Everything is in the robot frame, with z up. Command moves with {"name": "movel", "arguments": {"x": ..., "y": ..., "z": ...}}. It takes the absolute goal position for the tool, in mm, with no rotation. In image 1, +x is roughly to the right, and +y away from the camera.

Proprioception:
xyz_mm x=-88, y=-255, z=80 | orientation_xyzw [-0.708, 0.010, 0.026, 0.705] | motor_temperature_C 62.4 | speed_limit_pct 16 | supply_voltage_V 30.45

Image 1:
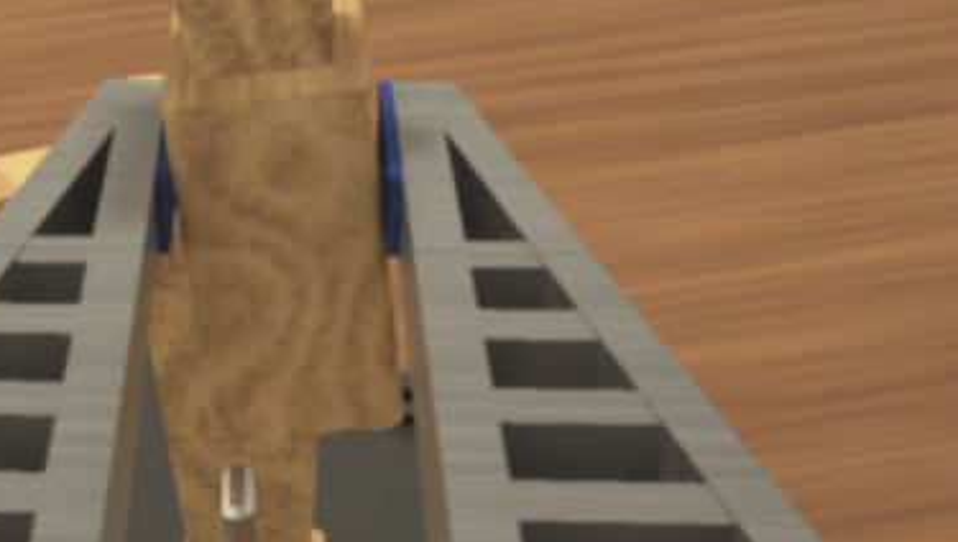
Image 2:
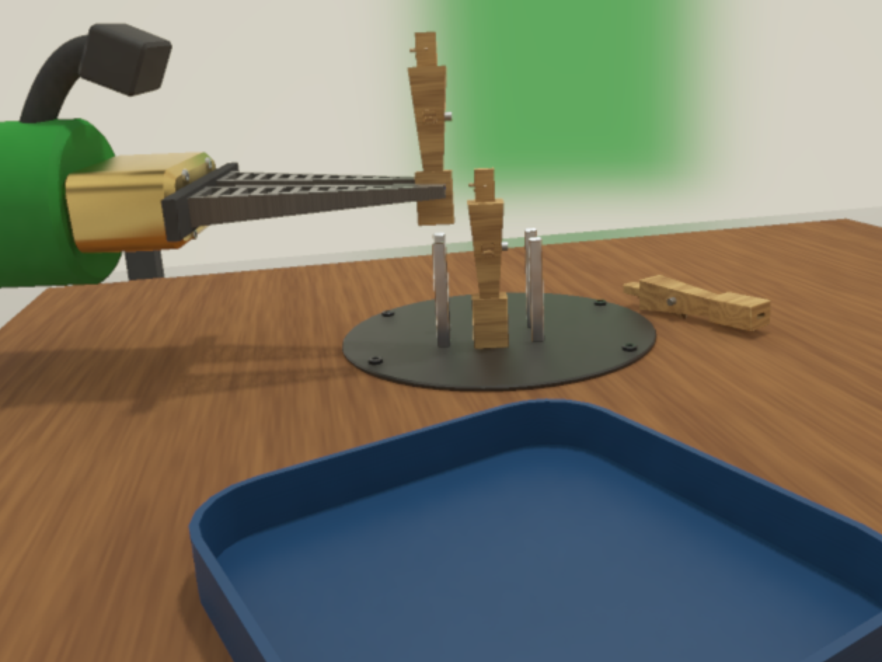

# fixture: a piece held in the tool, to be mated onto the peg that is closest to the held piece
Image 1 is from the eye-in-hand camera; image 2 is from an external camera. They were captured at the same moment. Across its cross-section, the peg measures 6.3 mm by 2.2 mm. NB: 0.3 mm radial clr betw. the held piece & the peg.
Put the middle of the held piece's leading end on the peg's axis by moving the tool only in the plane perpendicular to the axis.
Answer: {"name": "movel", "arguments": {"x": -93, "y": -255, "z": 80}}
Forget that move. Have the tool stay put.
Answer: {"name": "movel", "arguments": {"x": -88, "y": -255, "z": 80}}
